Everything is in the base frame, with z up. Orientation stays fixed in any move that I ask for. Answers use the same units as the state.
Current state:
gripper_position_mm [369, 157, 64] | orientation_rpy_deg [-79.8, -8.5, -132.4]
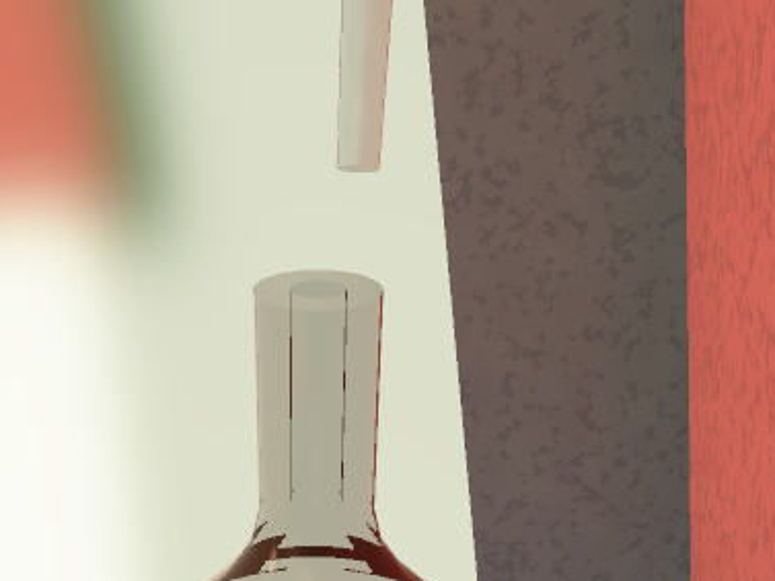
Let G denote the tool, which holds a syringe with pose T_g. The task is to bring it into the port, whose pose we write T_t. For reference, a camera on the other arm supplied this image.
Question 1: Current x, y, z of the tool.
[369, 157, 64]

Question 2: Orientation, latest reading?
[-79.8, -8.5, -132.4]

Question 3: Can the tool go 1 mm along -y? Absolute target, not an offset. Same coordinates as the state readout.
[369, 156, 64]
